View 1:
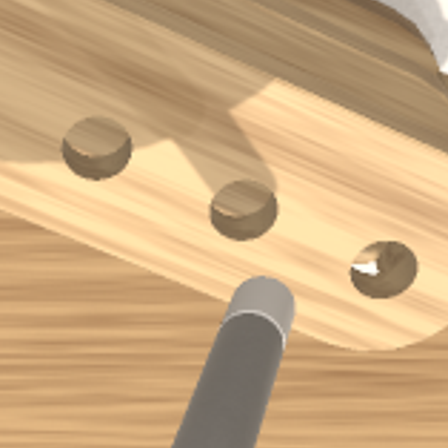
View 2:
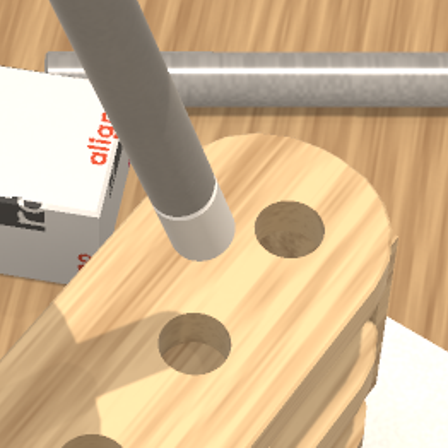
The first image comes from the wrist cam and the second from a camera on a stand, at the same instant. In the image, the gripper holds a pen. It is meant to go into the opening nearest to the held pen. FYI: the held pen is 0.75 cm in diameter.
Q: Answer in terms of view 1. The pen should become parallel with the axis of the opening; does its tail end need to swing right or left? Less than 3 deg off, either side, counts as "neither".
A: Right
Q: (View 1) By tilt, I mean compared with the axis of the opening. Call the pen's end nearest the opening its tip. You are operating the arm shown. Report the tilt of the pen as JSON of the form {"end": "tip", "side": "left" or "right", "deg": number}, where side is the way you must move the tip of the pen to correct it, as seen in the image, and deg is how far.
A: {"end": "tip", "side": "left", "deg": 10.5}
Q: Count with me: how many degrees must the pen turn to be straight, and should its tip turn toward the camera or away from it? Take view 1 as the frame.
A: 13.4 degrees, toward the camera.
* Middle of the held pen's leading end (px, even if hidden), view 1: (264,303)
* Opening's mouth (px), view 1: (243,210)
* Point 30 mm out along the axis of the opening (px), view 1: (266,342)
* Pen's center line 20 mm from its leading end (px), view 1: (240,370)
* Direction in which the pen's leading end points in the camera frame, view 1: [0.23, -0.39, 0.89]
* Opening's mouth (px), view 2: (194,343)
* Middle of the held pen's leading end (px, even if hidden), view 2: (204,233)
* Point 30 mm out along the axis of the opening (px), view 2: (201,191)
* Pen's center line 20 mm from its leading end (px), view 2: (167,156)
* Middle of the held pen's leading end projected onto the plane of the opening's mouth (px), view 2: (198,340)
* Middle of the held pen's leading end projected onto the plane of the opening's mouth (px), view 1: (248,213)
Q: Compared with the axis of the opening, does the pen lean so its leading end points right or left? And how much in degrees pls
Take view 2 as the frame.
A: 12.3 deg right
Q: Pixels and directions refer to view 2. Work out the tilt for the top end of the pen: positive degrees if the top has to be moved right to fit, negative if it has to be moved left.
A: +12.3°
